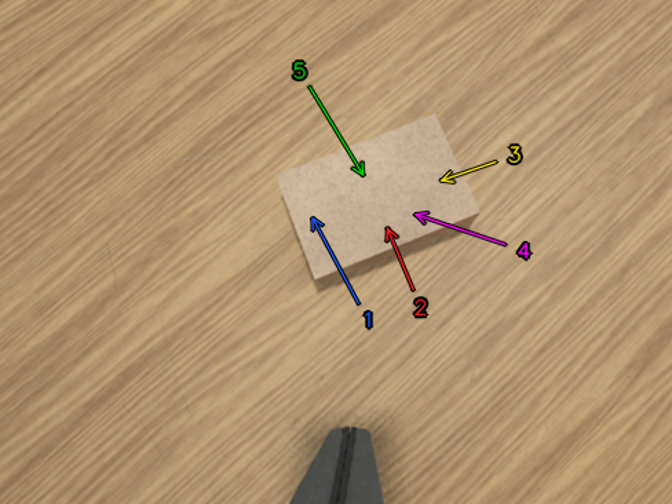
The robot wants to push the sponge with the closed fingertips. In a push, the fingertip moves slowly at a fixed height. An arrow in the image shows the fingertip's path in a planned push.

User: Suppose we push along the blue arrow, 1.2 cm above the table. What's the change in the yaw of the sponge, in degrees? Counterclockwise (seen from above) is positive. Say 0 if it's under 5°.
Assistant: -30
